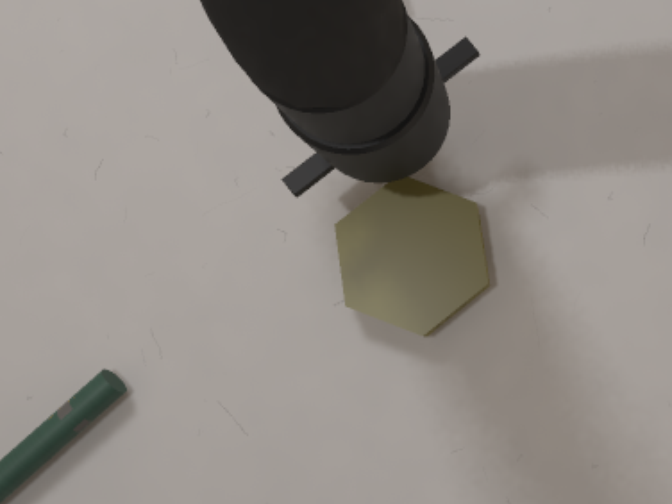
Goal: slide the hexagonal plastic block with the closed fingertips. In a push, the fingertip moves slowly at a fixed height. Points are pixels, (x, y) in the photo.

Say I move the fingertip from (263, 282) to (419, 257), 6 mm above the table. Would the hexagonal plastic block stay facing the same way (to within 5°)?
Yes.
